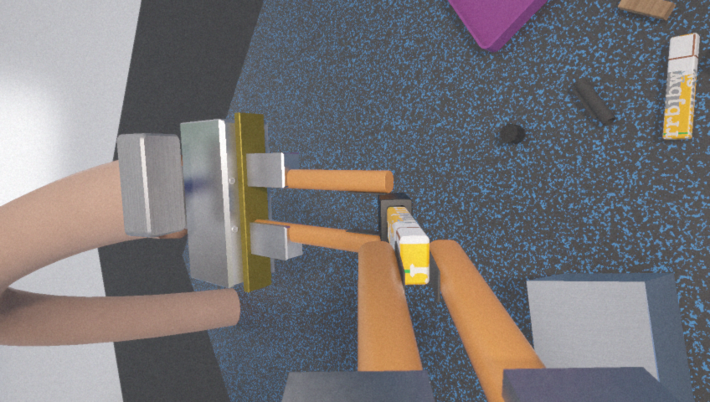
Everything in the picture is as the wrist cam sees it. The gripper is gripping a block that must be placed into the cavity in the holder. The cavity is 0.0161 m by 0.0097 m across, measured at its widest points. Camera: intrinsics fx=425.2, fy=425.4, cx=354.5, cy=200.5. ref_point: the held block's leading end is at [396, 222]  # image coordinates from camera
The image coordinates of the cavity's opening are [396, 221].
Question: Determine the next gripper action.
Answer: Shift the block 1 mm right and 1 mm toward the bottom of the picture. Then guide it straight in.

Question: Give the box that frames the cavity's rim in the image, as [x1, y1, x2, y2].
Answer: [386, 205, 406, 237]

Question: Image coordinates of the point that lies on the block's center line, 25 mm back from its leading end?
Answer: [401, 232]

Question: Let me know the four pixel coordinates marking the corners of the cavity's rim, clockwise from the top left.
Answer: [386, 205], [405, 205], [406, 237], [386, 237]

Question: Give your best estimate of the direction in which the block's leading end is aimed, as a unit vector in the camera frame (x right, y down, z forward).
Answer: [0.02, -0.12, 0.99]

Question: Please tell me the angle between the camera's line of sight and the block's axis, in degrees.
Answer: 11

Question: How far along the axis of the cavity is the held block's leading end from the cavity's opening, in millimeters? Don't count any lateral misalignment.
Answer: Can't tell exactly from nearly end-on: roughly 7 to 29 mm. A side view would settle it.

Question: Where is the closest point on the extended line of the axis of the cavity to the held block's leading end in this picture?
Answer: [398, 224]

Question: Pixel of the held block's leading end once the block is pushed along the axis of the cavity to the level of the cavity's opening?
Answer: [395, 219]
